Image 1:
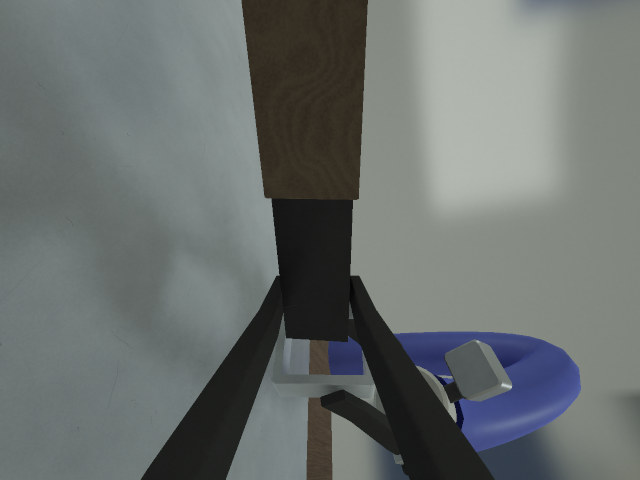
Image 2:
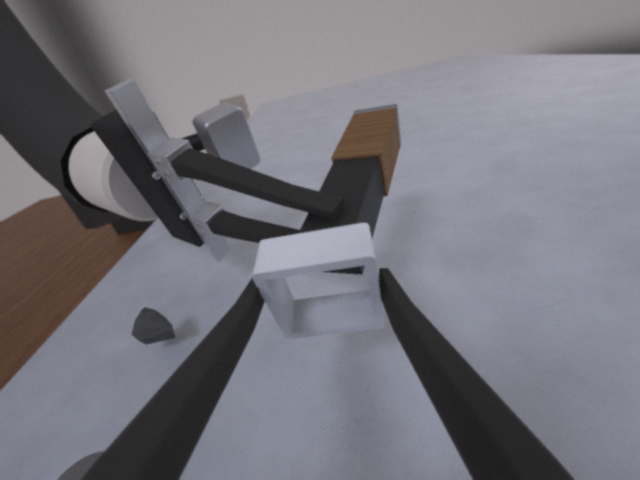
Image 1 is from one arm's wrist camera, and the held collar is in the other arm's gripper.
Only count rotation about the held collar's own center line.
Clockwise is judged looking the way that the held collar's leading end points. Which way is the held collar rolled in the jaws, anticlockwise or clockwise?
Anticlockwise
